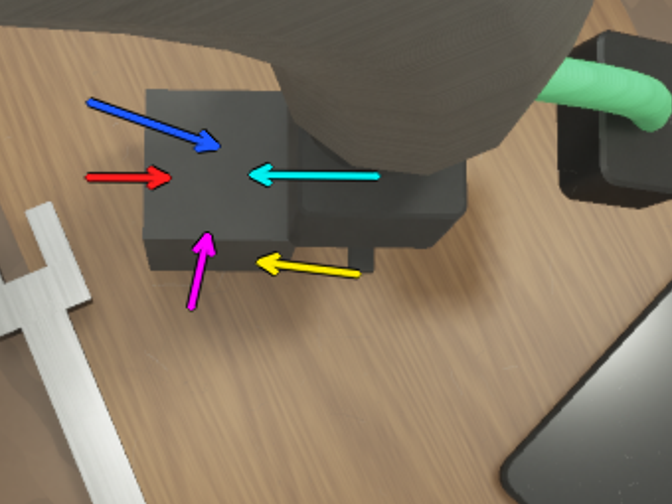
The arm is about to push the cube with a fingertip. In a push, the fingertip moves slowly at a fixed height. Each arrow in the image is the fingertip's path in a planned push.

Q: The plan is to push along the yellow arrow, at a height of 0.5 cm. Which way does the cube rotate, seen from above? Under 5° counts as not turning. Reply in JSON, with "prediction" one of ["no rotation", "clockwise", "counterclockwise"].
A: {"prediction": "clockwise"}
